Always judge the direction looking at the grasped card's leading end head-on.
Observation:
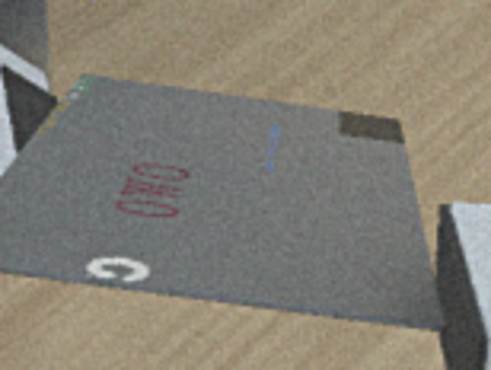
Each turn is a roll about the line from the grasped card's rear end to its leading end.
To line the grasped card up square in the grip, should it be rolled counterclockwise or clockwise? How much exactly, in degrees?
6.8° clockwise

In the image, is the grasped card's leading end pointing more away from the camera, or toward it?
away

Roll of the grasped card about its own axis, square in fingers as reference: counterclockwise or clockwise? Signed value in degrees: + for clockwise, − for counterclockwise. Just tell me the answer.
-6.8
